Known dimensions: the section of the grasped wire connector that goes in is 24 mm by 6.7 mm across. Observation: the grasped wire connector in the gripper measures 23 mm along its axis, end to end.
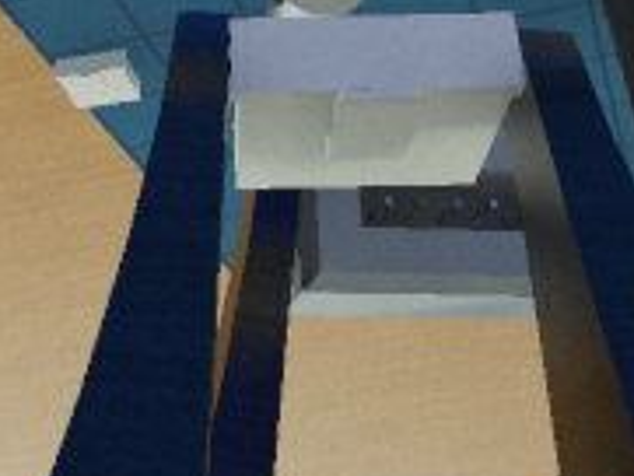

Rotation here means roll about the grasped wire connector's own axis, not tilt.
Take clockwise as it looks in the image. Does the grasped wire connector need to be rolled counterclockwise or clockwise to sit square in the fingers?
clockwise
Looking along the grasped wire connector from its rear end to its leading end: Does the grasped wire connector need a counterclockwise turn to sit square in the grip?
no
